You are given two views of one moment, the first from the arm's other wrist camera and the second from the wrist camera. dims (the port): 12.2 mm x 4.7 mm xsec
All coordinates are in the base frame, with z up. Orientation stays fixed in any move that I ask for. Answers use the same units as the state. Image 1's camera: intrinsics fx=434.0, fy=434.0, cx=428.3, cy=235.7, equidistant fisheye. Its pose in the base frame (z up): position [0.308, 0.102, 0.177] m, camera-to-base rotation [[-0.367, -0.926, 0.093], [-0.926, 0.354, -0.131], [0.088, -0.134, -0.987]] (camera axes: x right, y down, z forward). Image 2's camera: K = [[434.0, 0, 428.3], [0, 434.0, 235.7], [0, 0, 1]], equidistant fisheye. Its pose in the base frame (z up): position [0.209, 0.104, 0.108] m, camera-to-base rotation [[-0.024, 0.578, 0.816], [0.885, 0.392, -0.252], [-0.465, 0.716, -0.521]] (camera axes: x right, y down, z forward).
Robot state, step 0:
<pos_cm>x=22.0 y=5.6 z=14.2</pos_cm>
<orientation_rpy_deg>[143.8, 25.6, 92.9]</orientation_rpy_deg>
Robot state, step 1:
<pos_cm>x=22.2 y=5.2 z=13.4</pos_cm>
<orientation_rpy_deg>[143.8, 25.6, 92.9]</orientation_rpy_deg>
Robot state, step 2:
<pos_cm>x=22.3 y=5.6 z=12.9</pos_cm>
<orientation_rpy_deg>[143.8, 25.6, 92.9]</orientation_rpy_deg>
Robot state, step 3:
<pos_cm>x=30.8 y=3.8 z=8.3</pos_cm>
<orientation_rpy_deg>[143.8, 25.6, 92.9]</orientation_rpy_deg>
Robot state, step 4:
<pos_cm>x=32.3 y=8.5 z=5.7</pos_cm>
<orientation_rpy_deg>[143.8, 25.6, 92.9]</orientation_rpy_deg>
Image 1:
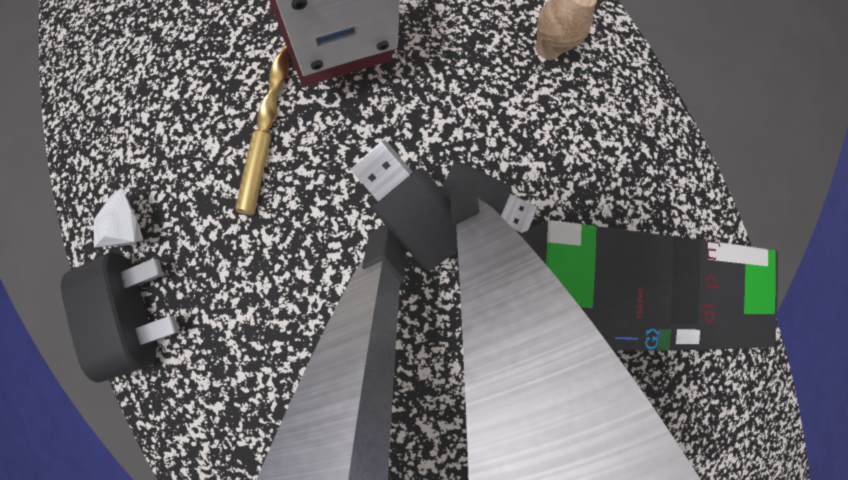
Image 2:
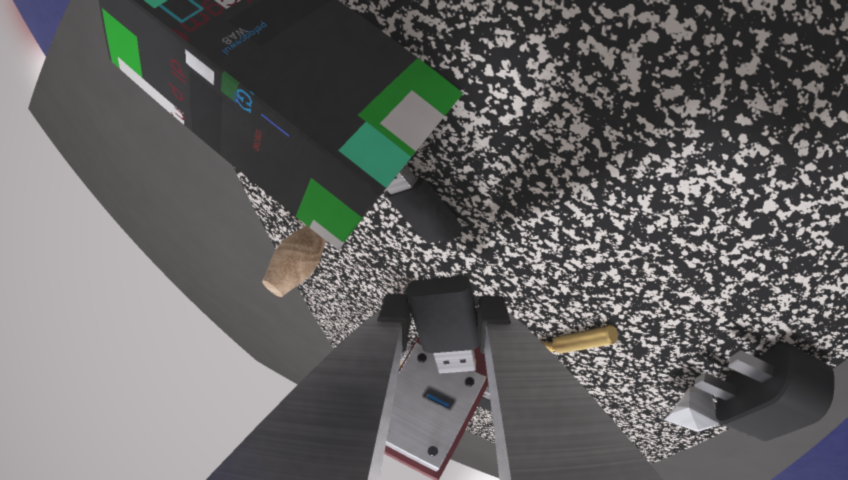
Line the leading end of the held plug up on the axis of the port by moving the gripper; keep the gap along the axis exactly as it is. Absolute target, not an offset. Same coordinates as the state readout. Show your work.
Now at x=32.3 y=8.5 z=5.7
Move by x=0.0 y=-0.2 z=0.3
x: 32.3 + 0.0 = 32.3
y: 8.5 - 0.2 = 8.3
z: 5.7 + 0.3 = 6.0
Final answer: x=32.3 y=8.3 z=6.0

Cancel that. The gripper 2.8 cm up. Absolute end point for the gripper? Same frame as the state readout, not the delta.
x=32.3 y=8.5 z=8.5
